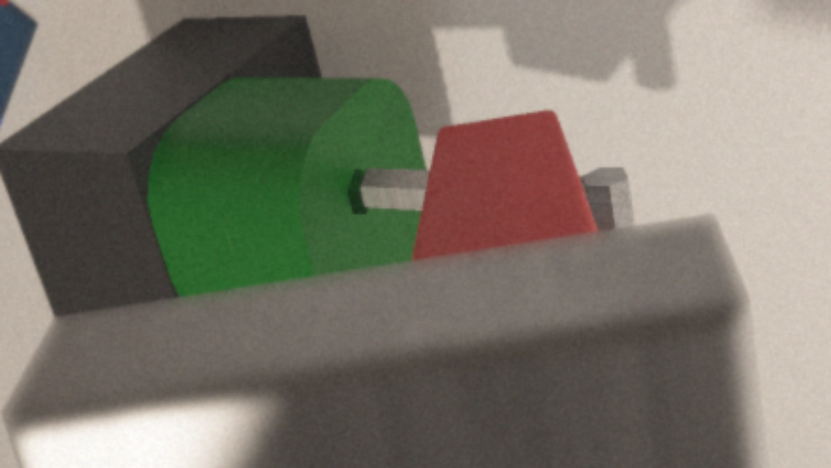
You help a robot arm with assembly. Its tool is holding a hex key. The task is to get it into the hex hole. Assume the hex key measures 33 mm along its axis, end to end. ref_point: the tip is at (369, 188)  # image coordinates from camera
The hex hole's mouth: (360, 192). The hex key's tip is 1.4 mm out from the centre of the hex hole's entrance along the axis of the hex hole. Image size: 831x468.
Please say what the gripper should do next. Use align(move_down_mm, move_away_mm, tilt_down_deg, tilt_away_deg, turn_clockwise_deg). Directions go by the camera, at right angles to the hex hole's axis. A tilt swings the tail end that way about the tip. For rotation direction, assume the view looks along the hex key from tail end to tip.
align(0.5, 0.3, 0, 0, -3)
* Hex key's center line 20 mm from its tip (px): (519, 194)
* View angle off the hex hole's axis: 59°
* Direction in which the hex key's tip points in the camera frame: [-0.89, 0.00, 0.46]
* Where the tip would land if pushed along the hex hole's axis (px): (359, 187)
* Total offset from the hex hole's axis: 0.6 mm
